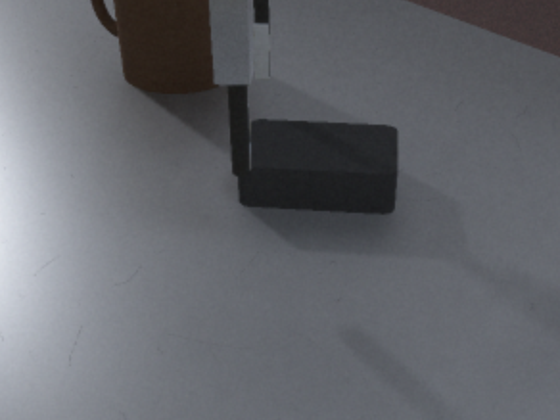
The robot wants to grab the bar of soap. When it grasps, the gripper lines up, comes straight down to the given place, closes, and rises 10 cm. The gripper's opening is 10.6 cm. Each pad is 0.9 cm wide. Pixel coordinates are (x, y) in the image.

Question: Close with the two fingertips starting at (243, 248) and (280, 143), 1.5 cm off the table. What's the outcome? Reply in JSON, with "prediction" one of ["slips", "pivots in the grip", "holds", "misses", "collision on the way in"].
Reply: {"prediction": "collision on the way in"}
